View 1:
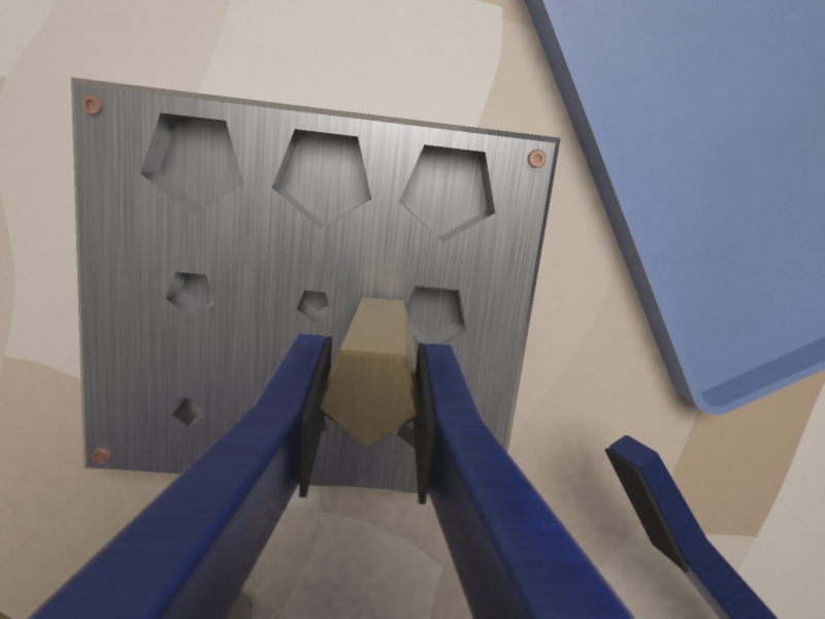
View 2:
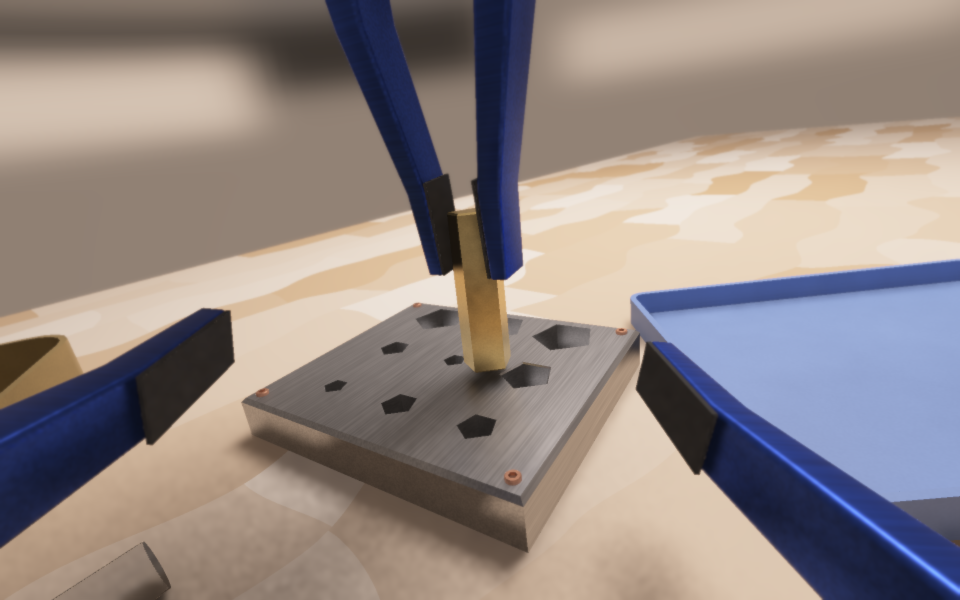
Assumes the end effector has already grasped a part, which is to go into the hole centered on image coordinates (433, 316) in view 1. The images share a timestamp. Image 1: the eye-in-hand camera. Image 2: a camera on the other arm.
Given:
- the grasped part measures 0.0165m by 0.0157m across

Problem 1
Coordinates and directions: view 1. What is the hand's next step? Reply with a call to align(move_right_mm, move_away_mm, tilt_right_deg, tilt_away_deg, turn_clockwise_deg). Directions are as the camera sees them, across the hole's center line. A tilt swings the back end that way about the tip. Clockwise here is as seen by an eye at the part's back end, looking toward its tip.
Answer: align(13.4, 0.1, 1, 4, 1)
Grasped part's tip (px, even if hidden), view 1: (381, 326)
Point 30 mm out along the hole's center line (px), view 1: (445, 355)
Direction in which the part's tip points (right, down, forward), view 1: [-0.03, -0.18, 0.98]
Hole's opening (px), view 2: (526, 374)
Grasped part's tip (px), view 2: (488, 363)
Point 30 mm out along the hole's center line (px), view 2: (519, 291)
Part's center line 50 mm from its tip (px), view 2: (473, 218)
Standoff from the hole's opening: 3.3 mm
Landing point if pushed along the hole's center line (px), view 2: (489, 371)
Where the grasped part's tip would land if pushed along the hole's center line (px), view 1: (381, 323)

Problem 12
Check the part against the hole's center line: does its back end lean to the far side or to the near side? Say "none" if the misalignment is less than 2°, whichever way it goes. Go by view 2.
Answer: Far side

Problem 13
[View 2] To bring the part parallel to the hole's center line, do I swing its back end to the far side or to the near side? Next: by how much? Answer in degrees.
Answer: Near side, 4.3°
